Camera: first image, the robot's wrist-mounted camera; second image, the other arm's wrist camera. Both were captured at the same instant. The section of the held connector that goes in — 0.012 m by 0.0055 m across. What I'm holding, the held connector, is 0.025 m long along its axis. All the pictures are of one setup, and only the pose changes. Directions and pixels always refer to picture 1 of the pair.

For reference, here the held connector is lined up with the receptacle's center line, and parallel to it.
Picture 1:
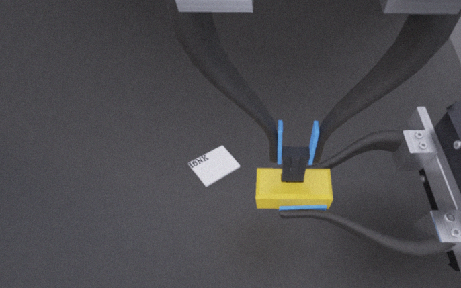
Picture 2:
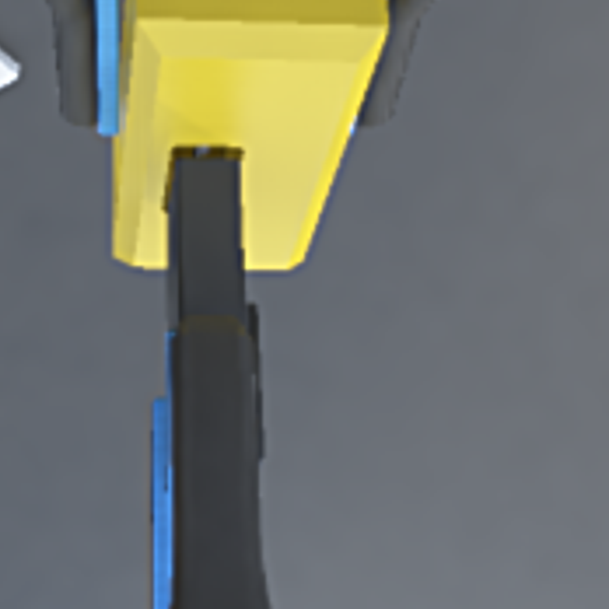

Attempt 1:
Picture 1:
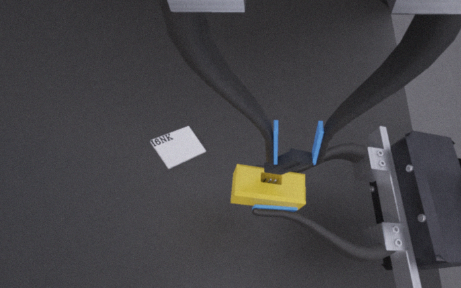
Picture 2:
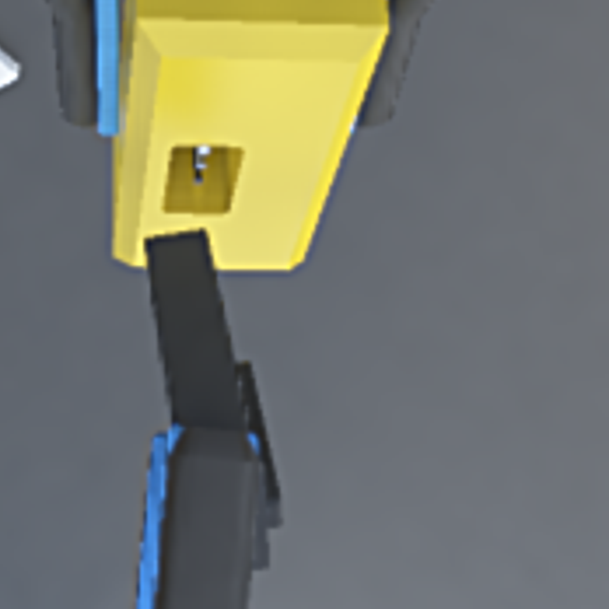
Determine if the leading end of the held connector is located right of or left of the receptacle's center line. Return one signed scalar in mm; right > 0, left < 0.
-1.8
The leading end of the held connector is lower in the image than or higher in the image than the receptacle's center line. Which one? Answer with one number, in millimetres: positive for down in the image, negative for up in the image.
-1.9
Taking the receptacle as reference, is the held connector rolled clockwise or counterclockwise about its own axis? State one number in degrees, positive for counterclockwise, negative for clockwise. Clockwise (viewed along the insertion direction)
8
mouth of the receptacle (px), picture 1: (271, 178)

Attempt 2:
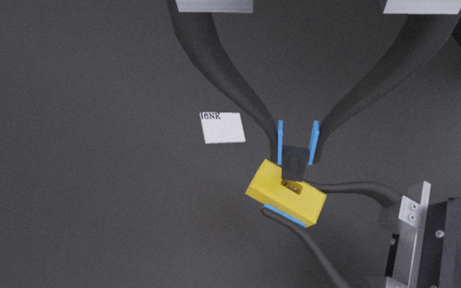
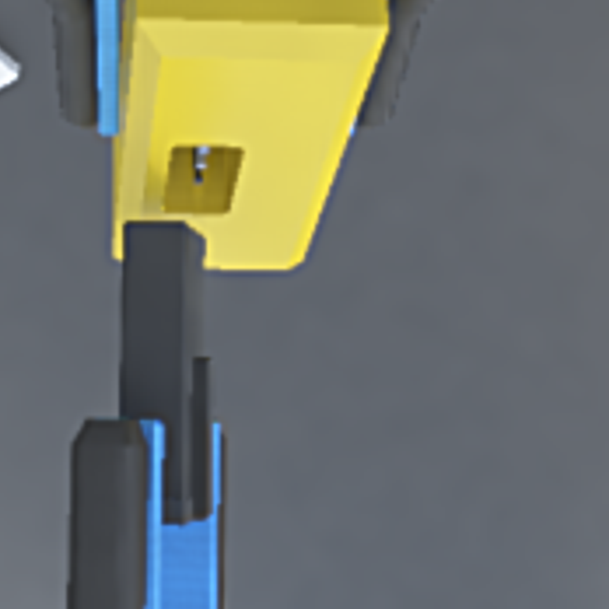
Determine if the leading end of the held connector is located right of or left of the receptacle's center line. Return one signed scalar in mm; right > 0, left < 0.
-0.9
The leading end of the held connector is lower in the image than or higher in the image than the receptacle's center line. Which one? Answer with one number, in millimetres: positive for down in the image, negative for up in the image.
-3.7
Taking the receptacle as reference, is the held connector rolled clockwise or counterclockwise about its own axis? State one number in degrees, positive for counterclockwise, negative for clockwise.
14
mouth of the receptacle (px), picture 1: (291, 185)
